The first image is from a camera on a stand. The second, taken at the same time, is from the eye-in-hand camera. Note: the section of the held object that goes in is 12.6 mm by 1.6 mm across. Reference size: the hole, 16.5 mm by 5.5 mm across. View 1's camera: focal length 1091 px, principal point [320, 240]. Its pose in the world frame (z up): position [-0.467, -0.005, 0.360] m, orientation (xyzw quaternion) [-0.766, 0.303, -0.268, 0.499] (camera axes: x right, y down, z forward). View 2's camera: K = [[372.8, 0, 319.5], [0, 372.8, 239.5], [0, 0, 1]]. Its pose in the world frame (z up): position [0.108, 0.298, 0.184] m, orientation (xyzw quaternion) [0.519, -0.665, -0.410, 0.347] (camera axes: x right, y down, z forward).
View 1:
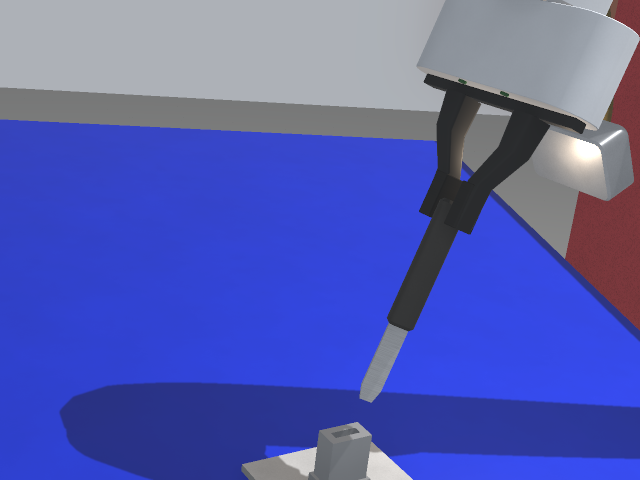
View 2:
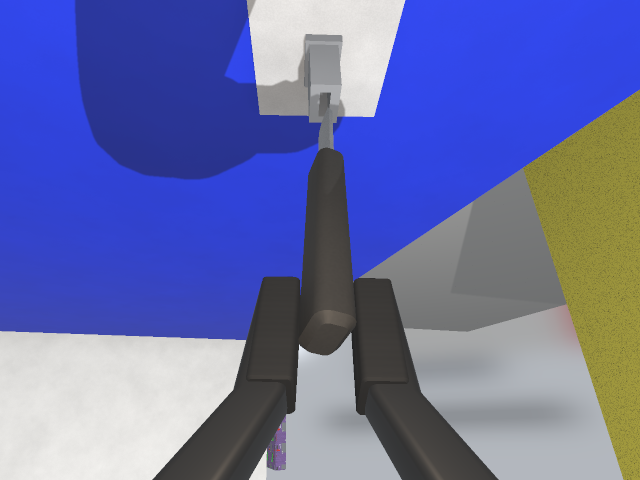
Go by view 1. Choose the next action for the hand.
Tilt the held object's tail end 16.2 deg to the left and 17.7 deg nearer to the camera, pivoting on its tip. Turn it 18.1 deg anticlockwise, as seen from its tail end. Move the held object 9 mm to the left and 8 mm nearer to the camera. Then push it straight in.
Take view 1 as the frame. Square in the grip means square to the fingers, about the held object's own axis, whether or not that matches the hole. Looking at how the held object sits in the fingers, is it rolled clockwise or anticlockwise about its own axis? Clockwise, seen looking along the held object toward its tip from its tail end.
Clockwise
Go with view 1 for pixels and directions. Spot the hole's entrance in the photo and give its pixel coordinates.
[345, 432]
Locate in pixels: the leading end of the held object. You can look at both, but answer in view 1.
[365, 400]
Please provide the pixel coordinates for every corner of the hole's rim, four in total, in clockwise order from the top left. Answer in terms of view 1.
[330, 433], [355, 427], [360, 432], [335, 437]
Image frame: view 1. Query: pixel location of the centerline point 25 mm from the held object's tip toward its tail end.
[383, 360]
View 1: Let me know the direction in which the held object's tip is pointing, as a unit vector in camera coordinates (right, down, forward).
[-0.41, 0.91, 0.07]
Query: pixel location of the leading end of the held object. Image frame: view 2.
[325, 115]
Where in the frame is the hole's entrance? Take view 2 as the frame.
[324, 104]
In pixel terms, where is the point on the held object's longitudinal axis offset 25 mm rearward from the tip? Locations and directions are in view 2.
[325, 139]
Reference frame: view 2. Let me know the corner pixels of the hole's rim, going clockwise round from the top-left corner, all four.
[320, 92], [331, 92], [328, 116], [318, 116]
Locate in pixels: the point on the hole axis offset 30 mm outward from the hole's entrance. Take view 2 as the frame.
[326, 151]
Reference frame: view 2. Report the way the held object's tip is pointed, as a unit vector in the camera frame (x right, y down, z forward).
[0.01, -0.66, 0.75]
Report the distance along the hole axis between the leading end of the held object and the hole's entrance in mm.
18 mm
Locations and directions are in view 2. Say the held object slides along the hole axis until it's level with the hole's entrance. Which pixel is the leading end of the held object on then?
[323, 87]
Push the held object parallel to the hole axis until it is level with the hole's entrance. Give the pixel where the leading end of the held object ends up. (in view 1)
[361, 427]
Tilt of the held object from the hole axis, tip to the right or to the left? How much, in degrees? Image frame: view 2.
1.2 deg right
